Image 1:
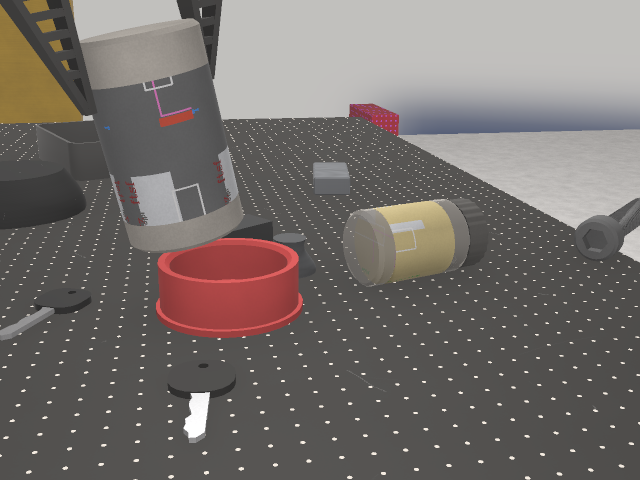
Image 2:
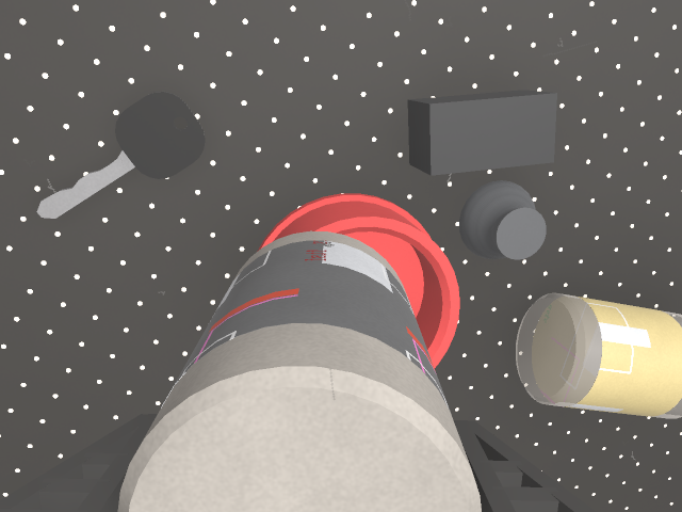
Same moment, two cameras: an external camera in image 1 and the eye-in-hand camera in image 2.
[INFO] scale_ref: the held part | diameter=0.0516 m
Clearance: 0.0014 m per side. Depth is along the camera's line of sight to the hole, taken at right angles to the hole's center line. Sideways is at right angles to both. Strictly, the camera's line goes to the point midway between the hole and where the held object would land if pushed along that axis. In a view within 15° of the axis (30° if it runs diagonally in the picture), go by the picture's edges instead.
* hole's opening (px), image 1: (228, 258)
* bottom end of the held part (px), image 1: (188, 230)
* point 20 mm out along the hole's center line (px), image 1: (227, 216)
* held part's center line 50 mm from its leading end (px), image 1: (159, 122)
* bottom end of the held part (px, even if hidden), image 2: (317, 319)
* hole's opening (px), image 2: (362, 317)
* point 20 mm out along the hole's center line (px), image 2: (379, 345)
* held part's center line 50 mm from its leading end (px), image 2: (310, 407)
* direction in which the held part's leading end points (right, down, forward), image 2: [-0.01, -0.25, 0.97]
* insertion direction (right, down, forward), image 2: [-0.20, -0.30, 0.93]
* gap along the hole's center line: 14.9 mm
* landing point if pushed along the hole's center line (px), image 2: (309, 299)
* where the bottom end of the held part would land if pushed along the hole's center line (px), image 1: (189, 262)

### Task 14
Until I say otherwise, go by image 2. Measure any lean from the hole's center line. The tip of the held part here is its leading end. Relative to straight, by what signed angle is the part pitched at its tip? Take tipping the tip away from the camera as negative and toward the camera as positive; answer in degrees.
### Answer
-8°

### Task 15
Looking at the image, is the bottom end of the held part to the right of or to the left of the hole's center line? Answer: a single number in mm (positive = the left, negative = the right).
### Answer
+12.2

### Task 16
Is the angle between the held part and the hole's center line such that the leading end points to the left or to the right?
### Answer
right

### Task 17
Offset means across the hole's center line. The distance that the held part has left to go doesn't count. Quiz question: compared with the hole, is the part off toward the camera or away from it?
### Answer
Toward it

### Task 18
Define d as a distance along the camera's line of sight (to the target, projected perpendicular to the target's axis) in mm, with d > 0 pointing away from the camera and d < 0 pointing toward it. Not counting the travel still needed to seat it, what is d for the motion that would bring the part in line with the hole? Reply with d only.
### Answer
13.4
